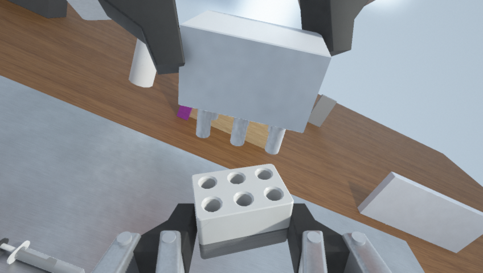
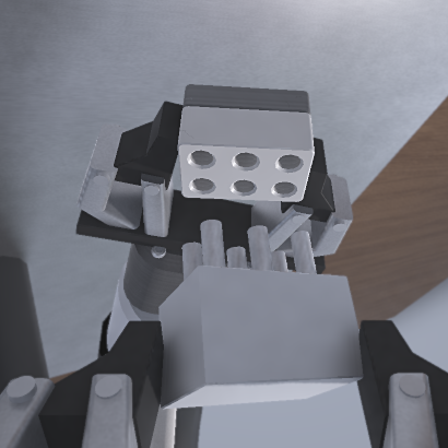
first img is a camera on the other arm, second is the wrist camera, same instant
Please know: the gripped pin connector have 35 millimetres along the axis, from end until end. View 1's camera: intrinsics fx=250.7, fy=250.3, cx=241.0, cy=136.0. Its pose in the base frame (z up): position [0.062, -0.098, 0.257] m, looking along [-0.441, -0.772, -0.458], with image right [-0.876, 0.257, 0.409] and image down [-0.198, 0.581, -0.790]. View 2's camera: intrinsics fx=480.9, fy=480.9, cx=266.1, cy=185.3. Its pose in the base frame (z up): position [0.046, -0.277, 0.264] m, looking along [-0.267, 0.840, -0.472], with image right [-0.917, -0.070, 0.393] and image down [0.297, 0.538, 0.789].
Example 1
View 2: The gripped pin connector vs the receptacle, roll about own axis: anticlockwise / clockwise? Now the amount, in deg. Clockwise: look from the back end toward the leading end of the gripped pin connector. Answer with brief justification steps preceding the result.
Across its leading end, its midline runs from (194, 235) to (292, 245)
Matched to the receptacle, that would run from (190, 245) to (299, 236)
So it's rolled about 23° clockwise
Final answer: Clockwise, 23°
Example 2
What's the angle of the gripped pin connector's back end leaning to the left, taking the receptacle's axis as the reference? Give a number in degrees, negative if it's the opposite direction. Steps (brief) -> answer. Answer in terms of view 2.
Leading end at (246, 240)
30 mm back along its center line: (261, 366)
If it were straight, that would be at (244, 364)
The difference has a component of 17.2 px to the right
At about 4.68 px/mm, that's 17.2 / 4.68 = 3.7 mm
Its back end leans asin(3.7 / 30) = 7° that way, so its leading end points to the left
Final answer: -7
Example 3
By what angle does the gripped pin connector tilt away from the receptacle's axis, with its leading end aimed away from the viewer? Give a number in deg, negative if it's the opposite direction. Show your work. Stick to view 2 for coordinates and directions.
If it were straight, the gripped pin connector would be seen about 59° from end-on
It's seen about 65° from end-on
Its back end leans 65 - 59 = 6° away from the viewer, so its leading end points toward the viewer
Final answer: -6
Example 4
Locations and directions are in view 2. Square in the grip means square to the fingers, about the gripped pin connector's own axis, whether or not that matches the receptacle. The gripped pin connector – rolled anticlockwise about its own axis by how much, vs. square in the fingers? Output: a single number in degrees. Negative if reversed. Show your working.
Across its leading end, its midline runs from (194, 235) to (292, 245)
Square in the fingers, that would run from (191, 247) to (300, 234)
So it's rolled about 28° clockwise
Final answer: -28
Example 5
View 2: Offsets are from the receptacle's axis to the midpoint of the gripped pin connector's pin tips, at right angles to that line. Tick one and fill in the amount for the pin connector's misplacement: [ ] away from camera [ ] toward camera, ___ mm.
Toward camera, 3.6 mm
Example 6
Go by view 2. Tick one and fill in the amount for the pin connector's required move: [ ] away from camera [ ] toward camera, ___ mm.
Away from camera, 3.6 mm
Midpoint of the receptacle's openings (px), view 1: (239, 187)
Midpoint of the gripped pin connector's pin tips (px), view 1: (240, 132)
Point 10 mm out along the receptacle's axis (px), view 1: (240, 167)
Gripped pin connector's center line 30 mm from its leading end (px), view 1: (256, 48)
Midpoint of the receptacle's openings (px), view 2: (244, 175)
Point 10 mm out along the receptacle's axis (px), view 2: (244, 204)
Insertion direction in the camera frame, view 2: [-0.01, -0.80, 0.60]
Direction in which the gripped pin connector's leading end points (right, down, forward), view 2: [-0.13, -0.85, 0.51]
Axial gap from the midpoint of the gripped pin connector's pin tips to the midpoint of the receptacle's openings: 23.4 mm
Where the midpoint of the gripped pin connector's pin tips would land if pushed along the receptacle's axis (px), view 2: (247, 167)
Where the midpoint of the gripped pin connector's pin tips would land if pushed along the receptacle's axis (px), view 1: (239, 181)
